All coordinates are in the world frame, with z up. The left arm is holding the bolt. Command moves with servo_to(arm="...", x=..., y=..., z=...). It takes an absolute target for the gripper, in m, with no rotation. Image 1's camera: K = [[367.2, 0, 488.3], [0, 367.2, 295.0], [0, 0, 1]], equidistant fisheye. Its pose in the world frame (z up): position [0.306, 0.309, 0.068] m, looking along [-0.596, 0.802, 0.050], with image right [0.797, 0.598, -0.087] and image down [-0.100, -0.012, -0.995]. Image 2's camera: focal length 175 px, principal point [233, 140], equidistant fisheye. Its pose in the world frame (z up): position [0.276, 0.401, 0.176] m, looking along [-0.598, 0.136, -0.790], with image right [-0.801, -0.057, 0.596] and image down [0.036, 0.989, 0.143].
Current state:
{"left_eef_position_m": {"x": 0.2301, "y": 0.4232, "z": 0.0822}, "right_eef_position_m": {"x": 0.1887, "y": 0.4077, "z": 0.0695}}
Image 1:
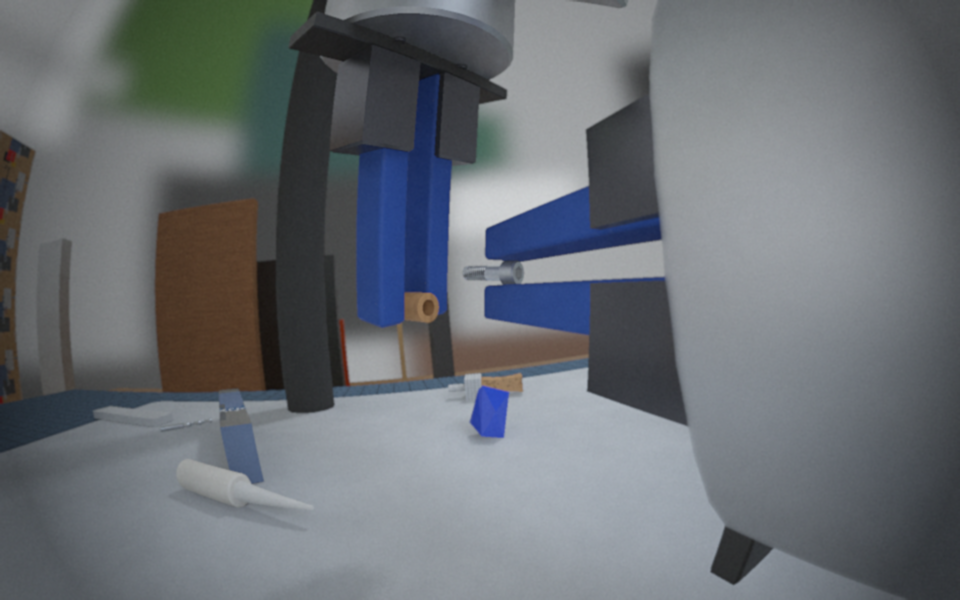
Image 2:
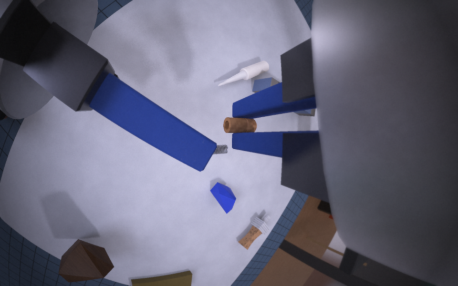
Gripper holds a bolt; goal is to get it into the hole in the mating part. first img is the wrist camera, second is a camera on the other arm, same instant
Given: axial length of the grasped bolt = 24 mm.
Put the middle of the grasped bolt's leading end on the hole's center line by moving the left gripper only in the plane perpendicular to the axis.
servo_to(arm="left", x=0.2285, y=0.4086, z=0.0687)
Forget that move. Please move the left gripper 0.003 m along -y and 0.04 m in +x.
servo_to(arm="left", x=0.2701, y=0.4202, z=0.0822)
